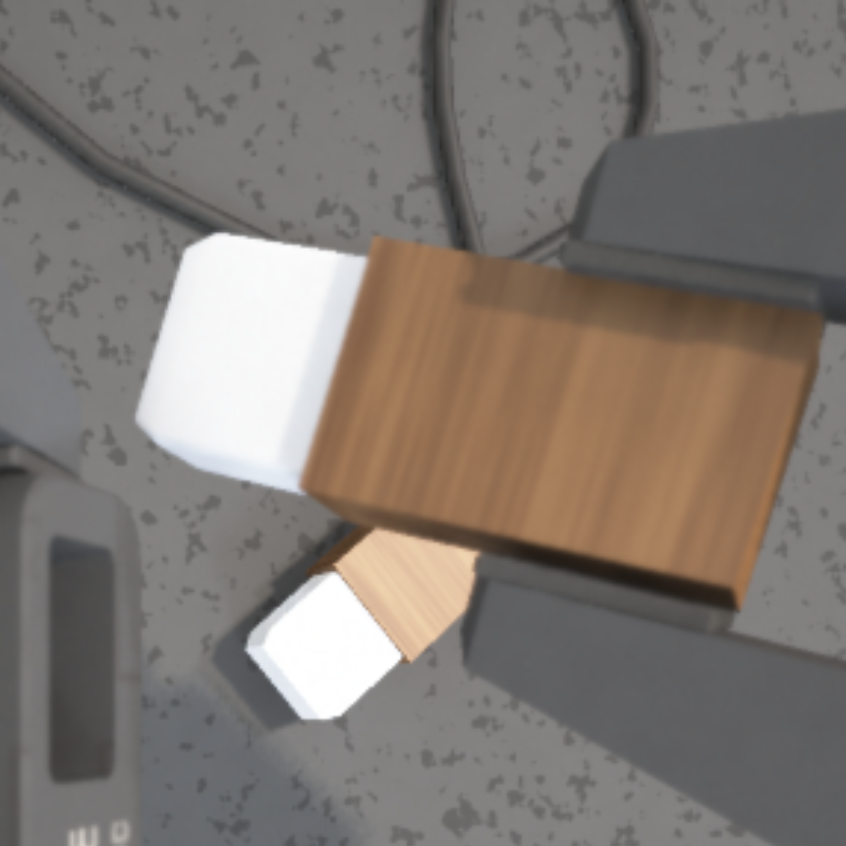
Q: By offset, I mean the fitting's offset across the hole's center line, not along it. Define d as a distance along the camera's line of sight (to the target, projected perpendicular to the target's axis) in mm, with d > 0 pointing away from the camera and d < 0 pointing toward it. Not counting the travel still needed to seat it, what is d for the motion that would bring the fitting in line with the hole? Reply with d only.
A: -19
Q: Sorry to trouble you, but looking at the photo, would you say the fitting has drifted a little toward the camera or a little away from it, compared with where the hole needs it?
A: away
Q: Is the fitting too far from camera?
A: Yes
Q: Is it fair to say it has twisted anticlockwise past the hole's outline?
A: No
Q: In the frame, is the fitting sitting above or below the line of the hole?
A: Above
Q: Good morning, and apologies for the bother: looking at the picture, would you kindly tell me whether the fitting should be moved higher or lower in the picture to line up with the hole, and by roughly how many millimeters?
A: Lower, by 28 mm
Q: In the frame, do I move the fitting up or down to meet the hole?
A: down
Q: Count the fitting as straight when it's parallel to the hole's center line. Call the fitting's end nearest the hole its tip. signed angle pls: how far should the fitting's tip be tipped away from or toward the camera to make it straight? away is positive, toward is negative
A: -6°
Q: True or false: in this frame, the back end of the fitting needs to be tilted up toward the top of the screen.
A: True
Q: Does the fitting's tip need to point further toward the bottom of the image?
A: Yes
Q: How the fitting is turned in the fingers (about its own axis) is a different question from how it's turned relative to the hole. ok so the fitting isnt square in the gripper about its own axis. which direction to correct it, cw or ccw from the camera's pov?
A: ccw
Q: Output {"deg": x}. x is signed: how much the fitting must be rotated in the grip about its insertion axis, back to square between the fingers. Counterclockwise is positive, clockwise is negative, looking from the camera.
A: {"deg": 9}
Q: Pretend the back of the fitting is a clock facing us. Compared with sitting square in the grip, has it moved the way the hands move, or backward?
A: It has moved the way the hands move, 9°.
